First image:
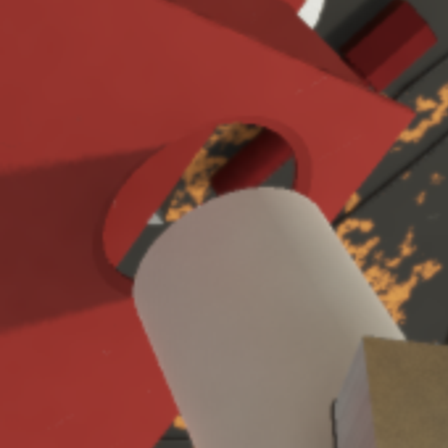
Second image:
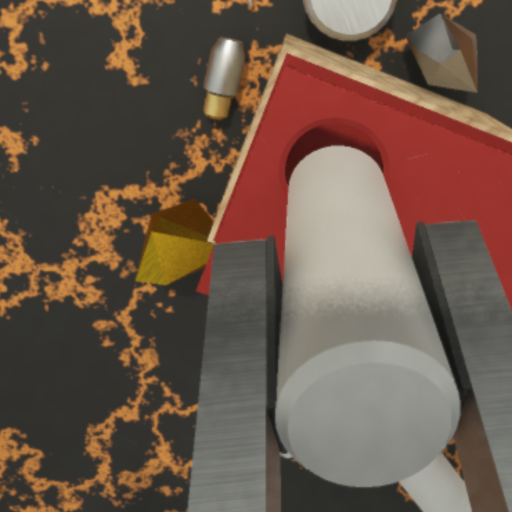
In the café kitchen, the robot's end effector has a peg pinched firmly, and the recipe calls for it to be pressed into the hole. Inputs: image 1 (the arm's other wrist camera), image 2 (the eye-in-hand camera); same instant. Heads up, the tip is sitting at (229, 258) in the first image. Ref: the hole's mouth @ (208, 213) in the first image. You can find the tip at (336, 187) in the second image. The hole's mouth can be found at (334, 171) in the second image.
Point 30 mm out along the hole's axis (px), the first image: (309, 362)
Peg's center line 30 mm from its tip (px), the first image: (319, 425)
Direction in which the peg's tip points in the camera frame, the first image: [-0.44, -0.62, 0.65]
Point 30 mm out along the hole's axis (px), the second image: (343, 211)
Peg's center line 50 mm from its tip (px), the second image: (352, 301)
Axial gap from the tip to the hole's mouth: 9.7 mm
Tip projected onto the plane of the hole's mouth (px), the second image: (334, 176)
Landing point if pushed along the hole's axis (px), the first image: (199, 214)
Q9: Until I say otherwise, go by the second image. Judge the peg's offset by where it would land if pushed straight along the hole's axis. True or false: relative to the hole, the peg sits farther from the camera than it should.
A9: True
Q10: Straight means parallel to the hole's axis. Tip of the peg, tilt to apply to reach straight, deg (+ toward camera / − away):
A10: -6°
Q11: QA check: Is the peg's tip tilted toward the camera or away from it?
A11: The tip is tilted 6° toward the camera.
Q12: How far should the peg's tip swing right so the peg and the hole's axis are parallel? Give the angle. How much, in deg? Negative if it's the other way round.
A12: -2
